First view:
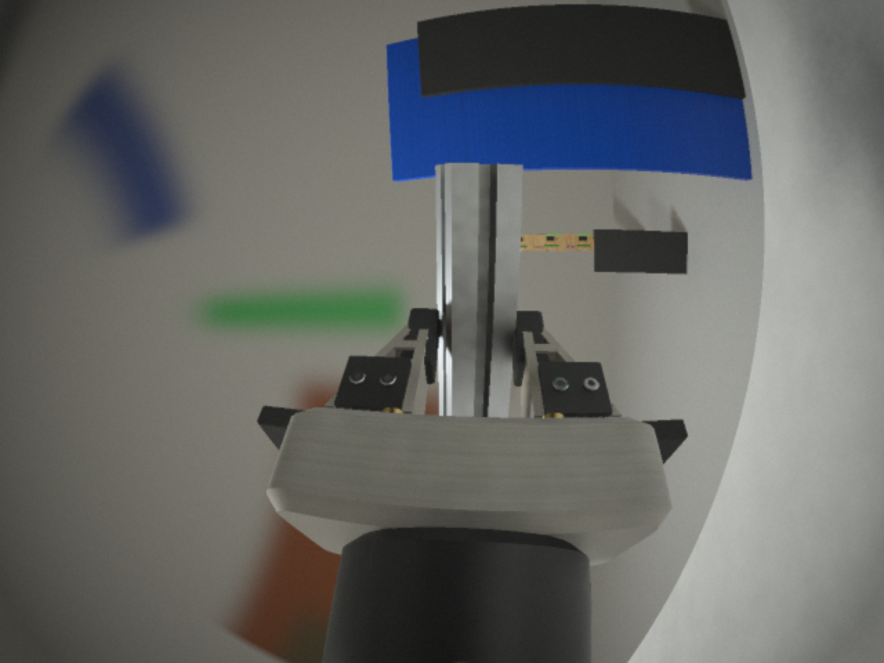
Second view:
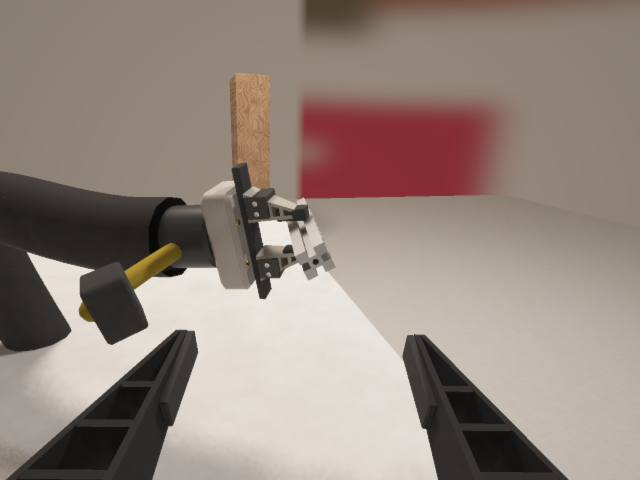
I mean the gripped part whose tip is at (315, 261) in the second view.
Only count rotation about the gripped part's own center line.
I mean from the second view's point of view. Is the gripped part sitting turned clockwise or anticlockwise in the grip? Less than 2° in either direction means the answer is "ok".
Anticlockwise

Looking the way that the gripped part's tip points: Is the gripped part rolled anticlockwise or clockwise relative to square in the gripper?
Clockwise

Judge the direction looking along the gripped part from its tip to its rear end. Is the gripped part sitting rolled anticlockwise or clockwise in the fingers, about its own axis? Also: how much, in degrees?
18° anticlockwise

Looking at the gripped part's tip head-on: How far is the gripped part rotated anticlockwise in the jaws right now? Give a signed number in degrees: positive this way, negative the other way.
18

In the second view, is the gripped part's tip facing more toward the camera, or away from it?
Toward
